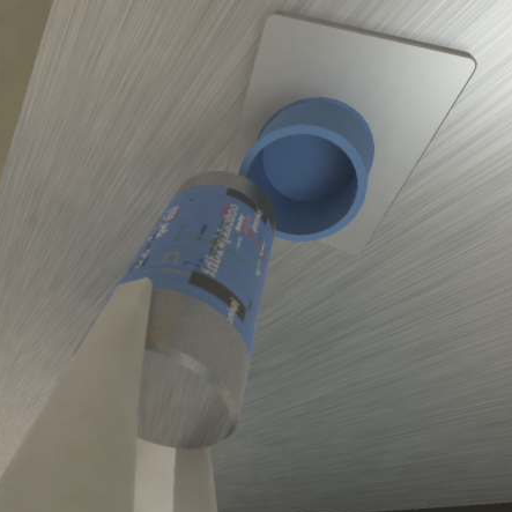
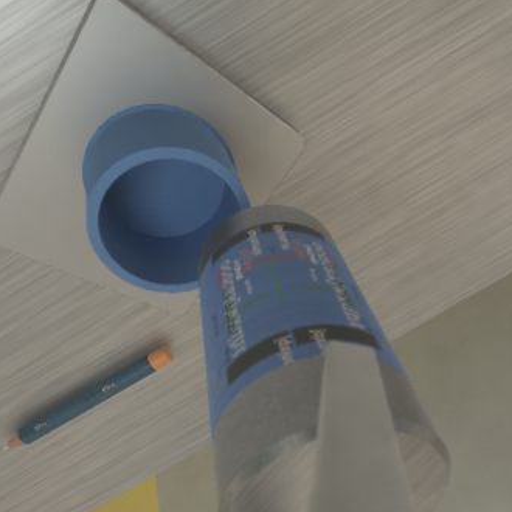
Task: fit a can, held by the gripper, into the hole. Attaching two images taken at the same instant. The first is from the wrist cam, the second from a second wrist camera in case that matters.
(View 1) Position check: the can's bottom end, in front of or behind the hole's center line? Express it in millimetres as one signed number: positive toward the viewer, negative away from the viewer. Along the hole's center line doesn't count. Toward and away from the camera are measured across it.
-19.4
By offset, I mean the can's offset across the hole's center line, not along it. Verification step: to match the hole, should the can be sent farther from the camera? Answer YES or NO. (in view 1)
NO
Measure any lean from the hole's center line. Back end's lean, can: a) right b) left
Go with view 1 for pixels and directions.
a
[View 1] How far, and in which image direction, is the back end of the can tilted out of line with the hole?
6° to the right
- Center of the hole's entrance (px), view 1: (297, 188)
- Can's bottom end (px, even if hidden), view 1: (221, 219)
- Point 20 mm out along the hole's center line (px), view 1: (291, 204)
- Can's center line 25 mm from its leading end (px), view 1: (211, 245)
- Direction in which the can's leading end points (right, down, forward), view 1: [0.31, -0.61, 0.73]
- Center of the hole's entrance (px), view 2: (173, 227)
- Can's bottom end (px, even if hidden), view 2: (269, 269)
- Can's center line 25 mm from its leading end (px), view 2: (279, 302)
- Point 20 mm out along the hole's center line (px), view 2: (179, 251)
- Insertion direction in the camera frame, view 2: [-0.32, -0.63, 0.71]
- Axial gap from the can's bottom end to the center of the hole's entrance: 31.6 mm
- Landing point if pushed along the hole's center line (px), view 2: (252, 231)
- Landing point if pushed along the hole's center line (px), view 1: (237, 194)
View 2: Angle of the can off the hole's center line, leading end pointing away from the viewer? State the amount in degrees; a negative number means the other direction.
5
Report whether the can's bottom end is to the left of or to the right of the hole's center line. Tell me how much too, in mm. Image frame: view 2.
31.8 mm right
